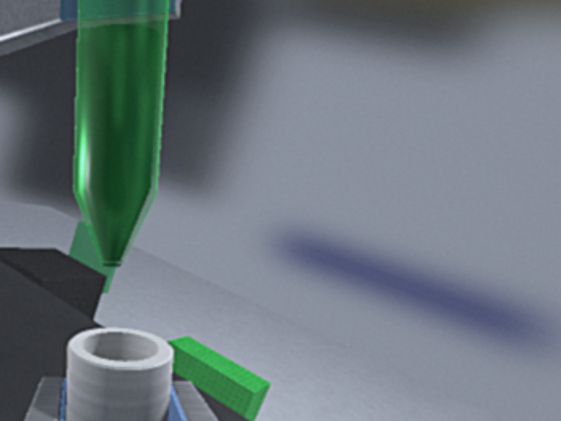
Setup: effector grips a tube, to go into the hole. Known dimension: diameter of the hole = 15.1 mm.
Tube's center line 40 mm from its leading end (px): (122, 18)
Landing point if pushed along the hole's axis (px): (107, 359)

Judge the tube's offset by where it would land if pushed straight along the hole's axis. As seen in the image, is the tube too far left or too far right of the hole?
Too far left

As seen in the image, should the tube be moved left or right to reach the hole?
Right
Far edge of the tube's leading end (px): (112, 262)
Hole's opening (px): (120, 345)

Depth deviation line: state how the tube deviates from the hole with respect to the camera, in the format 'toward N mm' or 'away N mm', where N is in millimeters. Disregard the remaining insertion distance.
toward 7 mm

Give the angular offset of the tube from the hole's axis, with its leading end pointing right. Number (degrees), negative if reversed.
0
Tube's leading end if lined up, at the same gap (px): (124, 257)
